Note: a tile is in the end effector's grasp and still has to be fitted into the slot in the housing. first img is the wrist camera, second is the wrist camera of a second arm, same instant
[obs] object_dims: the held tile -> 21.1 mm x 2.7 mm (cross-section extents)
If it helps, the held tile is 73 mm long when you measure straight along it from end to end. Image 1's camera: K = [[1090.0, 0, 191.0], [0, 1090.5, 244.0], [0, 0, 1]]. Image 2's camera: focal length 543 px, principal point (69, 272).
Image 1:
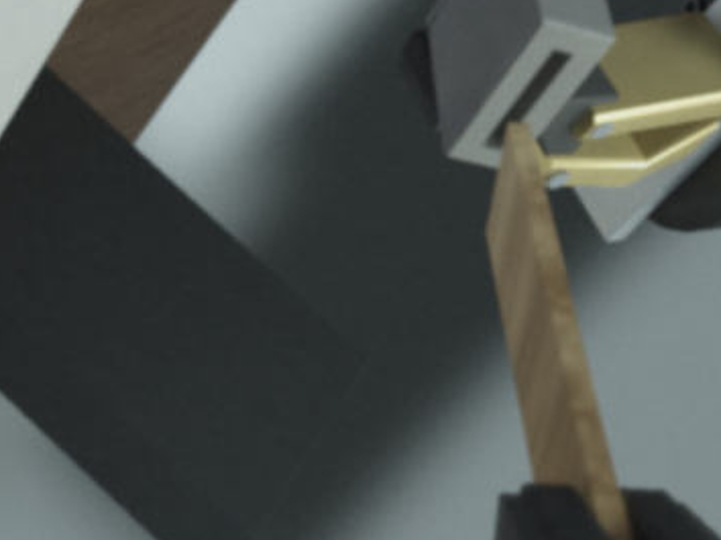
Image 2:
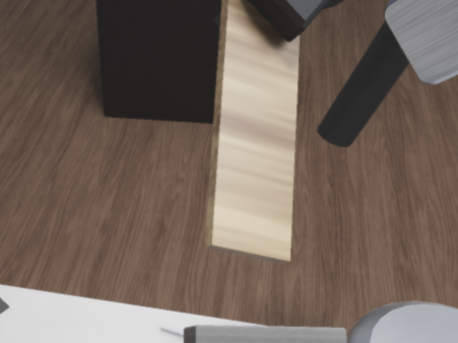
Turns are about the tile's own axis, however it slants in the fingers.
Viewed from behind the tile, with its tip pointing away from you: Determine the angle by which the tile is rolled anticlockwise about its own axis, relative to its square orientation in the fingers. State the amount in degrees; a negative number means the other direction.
+5

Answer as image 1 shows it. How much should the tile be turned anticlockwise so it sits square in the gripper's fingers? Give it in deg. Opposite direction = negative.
-5

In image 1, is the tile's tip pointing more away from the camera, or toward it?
Away

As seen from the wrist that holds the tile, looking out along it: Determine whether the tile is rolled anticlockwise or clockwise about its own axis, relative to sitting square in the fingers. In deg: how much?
Anticlockwise, 5°
